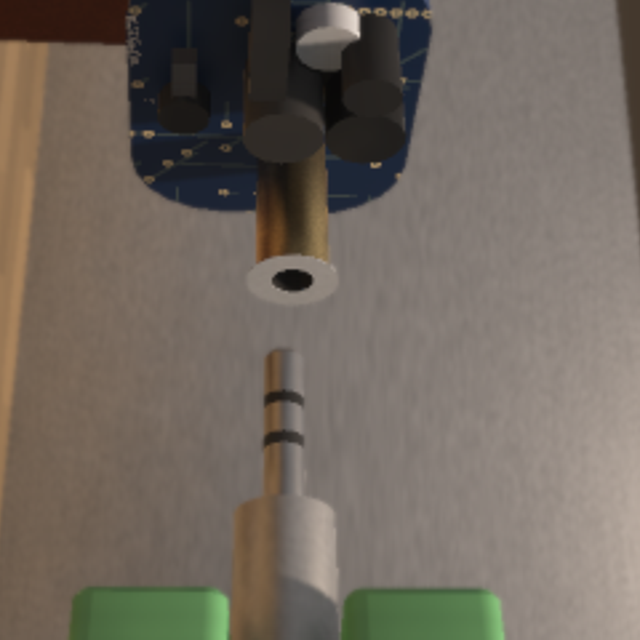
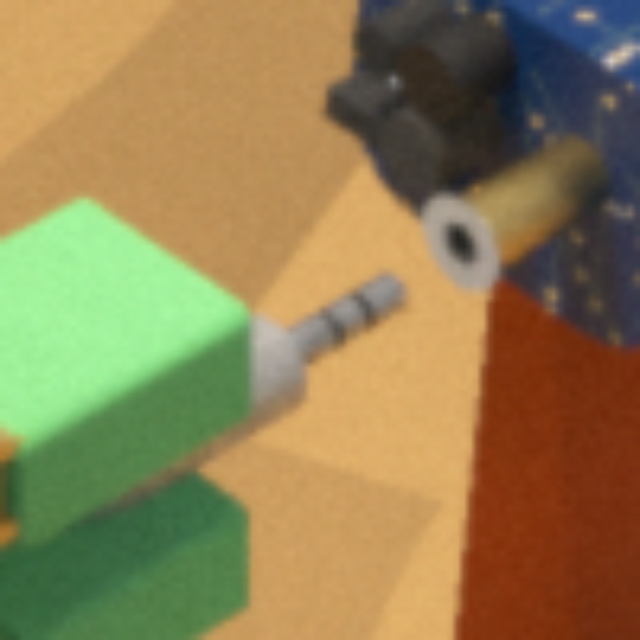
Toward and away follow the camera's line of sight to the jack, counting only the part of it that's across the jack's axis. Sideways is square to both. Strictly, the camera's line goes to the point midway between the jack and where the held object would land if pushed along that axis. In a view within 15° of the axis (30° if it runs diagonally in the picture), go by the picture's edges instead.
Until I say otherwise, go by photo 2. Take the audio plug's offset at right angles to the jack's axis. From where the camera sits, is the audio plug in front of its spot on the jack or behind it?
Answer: behind
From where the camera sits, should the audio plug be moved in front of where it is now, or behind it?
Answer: in front
